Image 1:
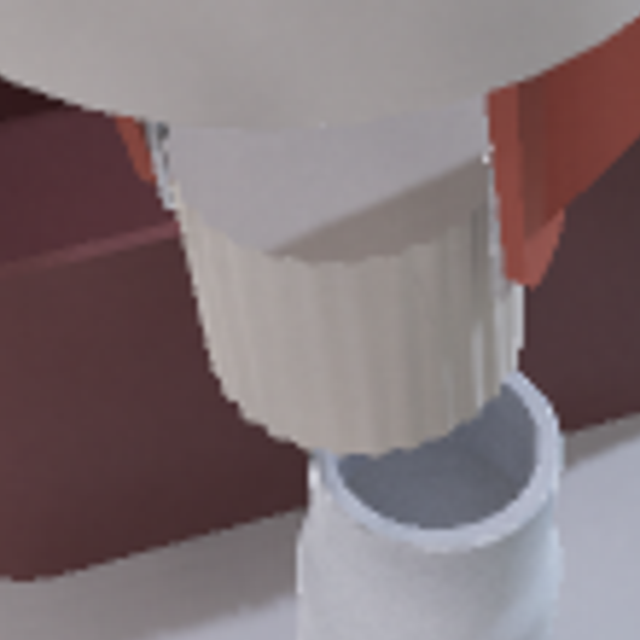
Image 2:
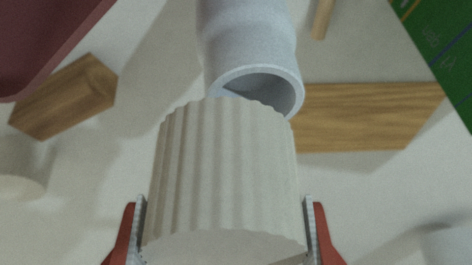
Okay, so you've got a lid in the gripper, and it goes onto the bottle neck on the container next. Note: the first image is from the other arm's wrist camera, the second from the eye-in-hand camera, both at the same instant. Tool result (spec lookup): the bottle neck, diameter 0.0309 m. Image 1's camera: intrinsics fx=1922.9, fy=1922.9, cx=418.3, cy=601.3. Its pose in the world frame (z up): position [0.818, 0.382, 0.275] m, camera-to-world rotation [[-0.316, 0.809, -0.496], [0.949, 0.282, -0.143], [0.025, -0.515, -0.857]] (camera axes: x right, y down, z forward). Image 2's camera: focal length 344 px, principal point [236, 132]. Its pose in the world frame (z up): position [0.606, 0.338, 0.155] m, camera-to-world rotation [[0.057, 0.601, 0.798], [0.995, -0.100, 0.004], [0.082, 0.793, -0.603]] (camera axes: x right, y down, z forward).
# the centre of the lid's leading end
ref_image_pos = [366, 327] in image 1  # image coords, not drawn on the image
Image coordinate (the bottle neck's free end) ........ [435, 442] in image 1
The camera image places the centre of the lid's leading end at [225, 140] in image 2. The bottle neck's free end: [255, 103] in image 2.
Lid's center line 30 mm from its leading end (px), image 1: [343, 140]
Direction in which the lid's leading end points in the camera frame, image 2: [-0.01, -0.81, 0.59]
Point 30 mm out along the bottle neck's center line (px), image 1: [444, 279]
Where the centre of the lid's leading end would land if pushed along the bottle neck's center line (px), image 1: [366, 405]
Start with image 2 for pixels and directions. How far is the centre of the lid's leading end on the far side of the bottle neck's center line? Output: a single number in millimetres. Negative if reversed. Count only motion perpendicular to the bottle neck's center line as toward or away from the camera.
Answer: -2.7
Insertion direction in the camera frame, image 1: [-0.02, 0.52, 0.86]
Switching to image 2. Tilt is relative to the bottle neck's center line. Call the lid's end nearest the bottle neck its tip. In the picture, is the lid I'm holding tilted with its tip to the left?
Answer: No
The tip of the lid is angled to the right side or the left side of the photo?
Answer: It is angled to the right side.
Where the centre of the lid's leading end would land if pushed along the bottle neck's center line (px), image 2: [222, 101]
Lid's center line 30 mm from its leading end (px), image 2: [224, 250]
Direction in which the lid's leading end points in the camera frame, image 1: [0.05, 0.52, 0.85]
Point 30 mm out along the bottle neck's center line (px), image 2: [268, 190]
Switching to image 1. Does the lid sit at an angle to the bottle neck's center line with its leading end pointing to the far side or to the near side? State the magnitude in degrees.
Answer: 0 degrees
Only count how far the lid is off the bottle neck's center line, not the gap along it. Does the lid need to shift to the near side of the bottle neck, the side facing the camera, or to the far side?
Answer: near
